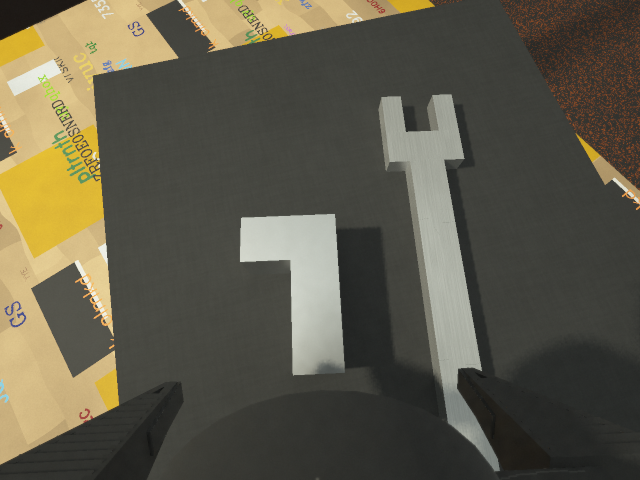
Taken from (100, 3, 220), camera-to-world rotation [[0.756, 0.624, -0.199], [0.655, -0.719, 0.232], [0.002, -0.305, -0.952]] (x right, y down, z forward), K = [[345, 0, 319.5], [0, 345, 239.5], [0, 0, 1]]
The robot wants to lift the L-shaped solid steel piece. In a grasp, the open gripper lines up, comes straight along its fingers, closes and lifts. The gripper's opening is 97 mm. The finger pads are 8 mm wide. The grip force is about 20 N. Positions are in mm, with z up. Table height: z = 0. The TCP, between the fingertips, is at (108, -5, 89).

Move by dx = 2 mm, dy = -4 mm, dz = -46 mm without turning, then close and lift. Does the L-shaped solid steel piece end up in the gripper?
No

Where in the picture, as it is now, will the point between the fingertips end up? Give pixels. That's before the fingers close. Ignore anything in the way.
(318, 384)
